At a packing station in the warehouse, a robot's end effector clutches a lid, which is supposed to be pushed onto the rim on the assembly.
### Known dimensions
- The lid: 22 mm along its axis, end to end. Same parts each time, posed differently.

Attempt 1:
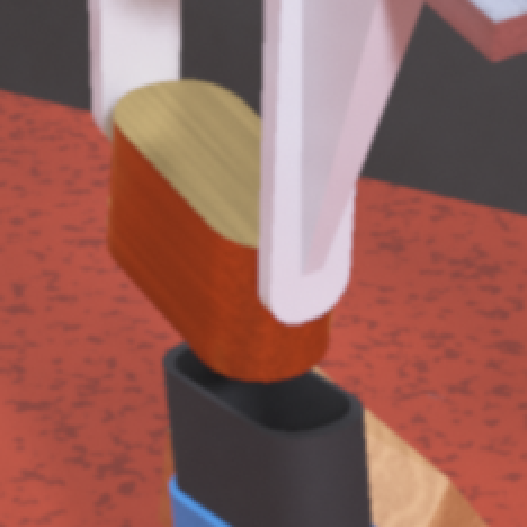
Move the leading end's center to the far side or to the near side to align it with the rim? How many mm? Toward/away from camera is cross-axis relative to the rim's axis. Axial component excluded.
Far side, 5.8 mm
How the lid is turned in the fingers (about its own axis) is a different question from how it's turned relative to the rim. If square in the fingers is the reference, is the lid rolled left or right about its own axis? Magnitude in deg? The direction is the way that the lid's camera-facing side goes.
Left, 1 deg
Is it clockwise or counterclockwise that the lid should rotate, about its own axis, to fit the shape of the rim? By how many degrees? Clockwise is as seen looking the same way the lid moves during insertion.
Counterclockwise, 2 deg
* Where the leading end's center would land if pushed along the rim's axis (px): (226, 405)

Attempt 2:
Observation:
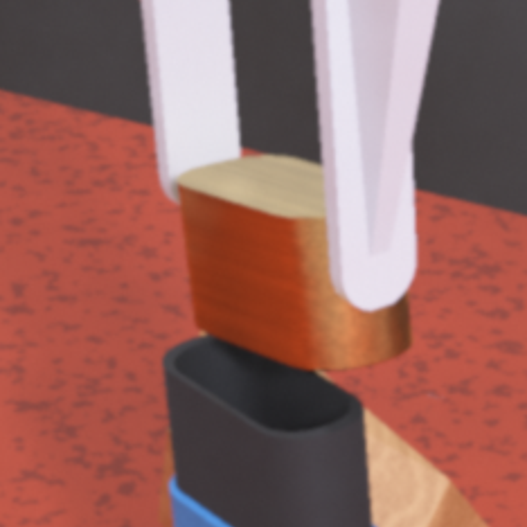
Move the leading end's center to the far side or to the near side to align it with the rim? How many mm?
Near side, 4.4 mm
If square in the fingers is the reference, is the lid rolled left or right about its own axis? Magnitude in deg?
0 deg
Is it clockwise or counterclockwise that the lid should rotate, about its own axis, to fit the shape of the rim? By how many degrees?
0 deg
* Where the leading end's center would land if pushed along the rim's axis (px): (304, 365)

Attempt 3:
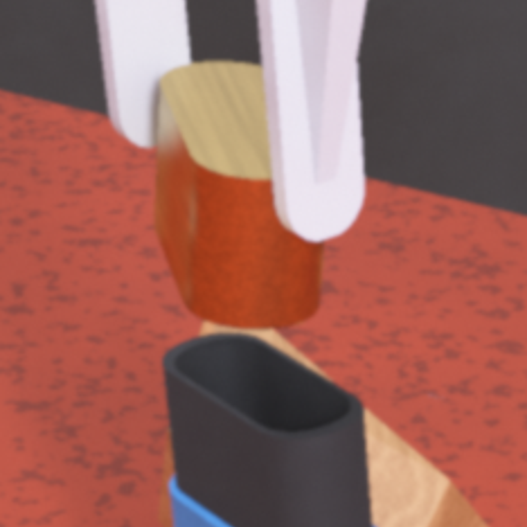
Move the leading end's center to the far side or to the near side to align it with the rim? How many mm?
Far side, 1.2 mm
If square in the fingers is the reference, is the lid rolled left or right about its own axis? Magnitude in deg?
Left, 21 deg
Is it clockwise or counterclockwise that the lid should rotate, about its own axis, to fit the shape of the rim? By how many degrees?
Counterclockwise, 21 deg
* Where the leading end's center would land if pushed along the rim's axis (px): (246, 388)

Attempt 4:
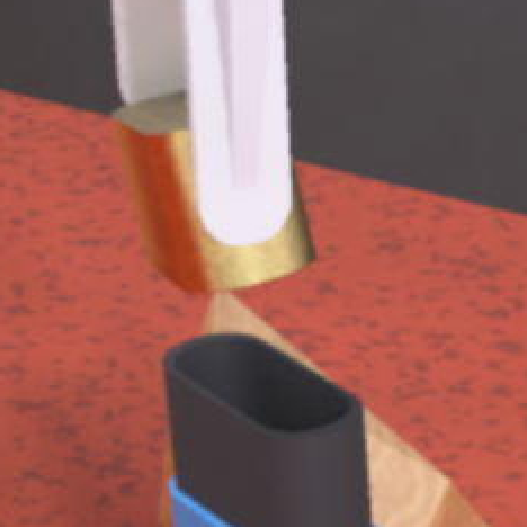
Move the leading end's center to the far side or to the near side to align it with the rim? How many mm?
Far side, 4.1 mm
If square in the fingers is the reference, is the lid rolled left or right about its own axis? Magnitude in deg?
Right, 1 deg
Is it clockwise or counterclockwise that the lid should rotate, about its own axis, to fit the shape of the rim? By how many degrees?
Counterclockwise, 17 deg
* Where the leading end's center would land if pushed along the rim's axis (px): (243, 398)
